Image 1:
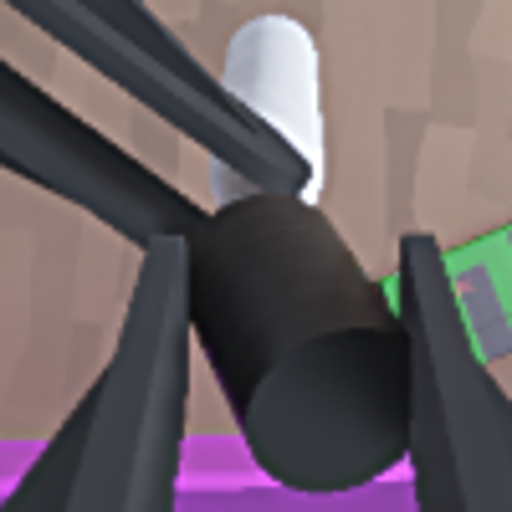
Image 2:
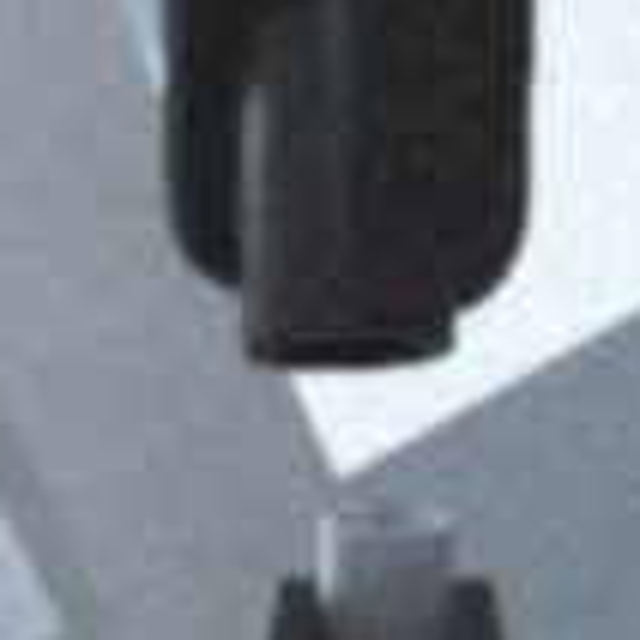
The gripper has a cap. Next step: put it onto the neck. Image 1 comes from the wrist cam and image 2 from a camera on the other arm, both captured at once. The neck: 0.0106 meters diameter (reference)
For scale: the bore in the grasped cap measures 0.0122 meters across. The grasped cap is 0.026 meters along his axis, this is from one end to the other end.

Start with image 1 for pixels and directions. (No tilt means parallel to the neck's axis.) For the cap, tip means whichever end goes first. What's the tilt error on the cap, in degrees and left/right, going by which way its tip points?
17° left
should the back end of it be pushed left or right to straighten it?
left
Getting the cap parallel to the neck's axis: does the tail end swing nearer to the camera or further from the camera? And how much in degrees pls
9 deg nearer
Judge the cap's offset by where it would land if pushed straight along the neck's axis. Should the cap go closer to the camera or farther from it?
Farther
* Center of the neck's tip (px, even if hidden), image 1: [261, 256]
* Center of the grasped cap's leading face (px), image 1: [259, 268]
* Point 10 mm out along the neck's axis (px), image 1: [259, 288]
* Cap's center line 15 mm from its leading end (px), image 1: [303, 346]
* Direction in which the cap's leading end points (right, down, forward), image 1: [-0.29, -0.33, 0.90]
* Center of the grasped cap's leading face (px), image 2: [350, 353]
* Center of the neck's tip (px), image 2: [386, 518]
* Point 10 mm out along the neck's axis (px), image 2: [386, 396]
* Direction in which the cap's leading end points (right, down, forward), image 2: [0.03, 0.97, -0.24]
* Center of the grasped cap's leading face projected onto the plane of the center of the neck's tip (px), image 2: [350, 524]
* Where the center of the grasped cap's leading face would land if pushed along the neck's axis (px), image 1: [261, 225]
